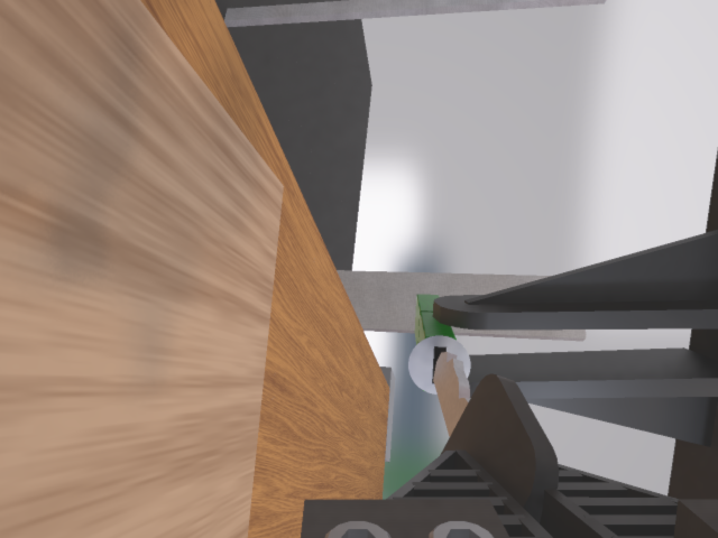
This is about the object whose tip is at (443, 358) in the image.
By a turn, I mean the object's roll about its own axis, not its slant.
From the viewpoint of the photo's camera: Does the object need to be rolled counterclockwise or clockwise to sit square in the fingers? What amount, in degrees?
Counterclockwise, 19°
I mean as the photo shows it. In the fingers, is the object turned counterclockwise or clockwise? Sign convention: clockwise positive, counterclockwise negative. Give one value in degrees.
19
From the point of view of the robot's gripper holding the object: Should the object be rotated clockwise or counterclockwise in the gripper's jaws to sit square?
Counterclockwise
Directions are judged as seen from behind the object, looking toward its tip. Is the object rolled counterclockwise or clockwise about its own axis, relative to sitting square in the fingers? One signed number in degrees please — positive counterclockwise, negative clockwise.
-19
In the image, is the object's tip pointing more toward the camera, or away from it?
Away
